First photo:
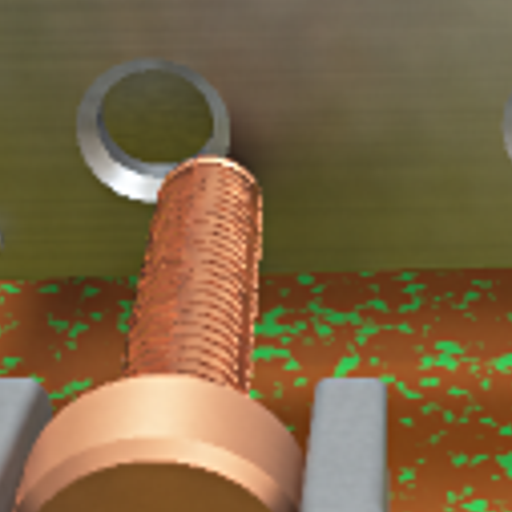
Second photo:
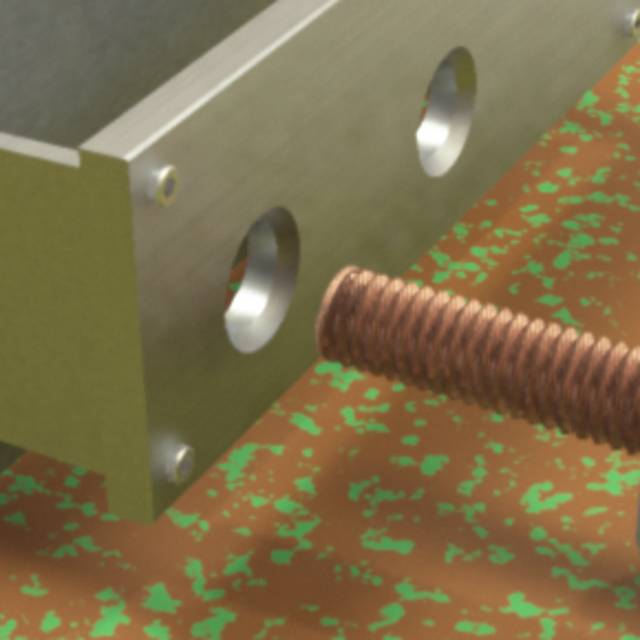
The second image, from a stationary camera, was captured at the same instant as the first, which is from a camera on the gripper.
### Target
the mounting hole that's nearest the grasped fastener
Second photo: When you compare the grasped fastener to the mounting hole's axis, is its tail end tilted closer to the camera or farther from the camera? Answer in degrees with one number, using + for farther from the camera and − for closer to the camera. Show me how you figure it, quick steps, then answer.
Leading end at (337, 312)
30 mm back along its center line: (580, 384)
If it were straight, that would be at (579, 376)
The difference has a component of 2.8 px farther from the camera
At about 2.78 px/mm, that's 2.8 / 2.78 = 1.0 mm
Its tail end leans asin(1.0 / 30) = 2° that way, so its leading end points closer to the camera
Answer: 2
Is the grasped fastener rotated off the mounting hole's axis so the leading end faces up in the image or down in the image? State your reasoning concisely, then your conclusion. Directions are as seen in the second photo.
Leading end at (337, 312)
30 mm back along its center line: (580, 384)
If it were straight, that would be at (579, 376)
The difference has a component of 7.3 px down in the image
At about 9.09 px/mm, that's 7.3 / 9.09 = 0.8 mm
Its tail end leans asin(0.8 / 30) = 2° that way, so its leading end points up in the image
Answer: up
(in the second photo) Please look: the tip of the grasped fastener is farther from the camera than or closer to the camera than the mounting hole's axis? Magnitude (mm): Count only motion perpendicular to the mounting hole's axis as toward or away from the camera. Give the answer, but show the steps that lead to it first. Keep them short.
The second photo: leading end at (337, 312), mounting hole at (263, 280)
The first photo: leading end at (210, 202), mounting hole at (153, 131)
Let g be the gap along the axis, d the offset away from the second photo's camera, and s the offset downward in the second photo
s ≈ 1.5 mm
In the second photo it looks 9.3 mm out along the axis: 0.9 g + 0.44 d = 9.3
In the first photo it looks 8.2 mm across the axis (right is positive): 0.97 d - 0.26 s = 8.2
Solving: g = 6.0 mm, d = 8.9 mm
Answer: farther, 8.9 mm
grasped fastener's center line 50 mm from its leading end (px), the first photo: (170, 483)
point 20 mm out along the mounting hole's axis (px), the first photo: (130, 205)
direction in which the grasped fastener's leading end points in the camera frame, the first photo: [-0.07, -0.42, 0.91]
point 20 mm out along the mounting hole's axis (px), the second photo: (421, 321)
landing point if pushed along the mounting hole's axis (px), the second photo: (292, 300)
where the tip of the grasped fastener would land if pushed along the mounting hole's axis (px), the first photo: (214, 181)
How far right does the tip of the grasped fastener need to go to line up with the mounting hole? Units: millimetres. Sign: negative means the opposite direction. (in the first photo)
-8.0
